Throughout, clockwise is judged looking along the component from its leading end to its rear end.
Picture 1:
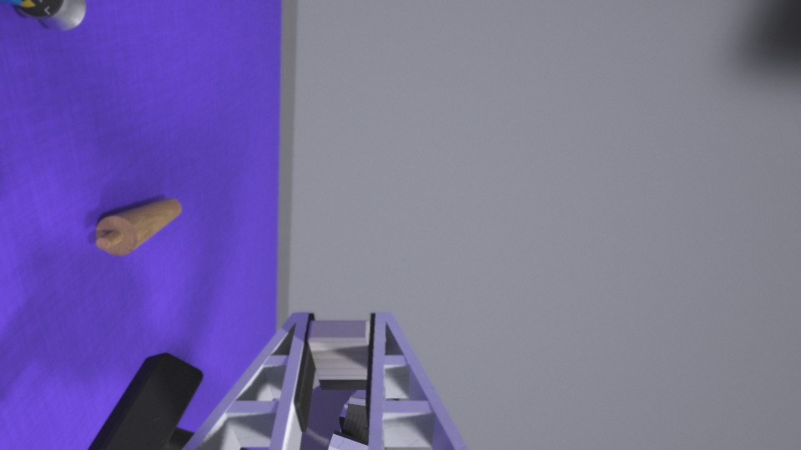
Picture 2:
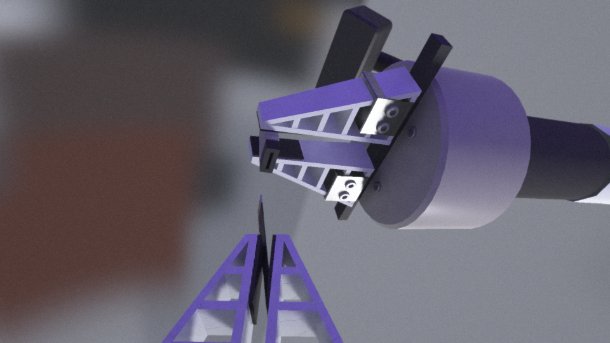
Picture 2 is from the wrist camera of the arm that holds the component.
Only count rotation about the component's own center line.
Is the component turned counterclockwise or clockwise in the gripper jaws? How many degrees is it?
Counterclockwise, 11.4°
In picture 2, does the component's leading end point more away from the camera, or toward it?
Away
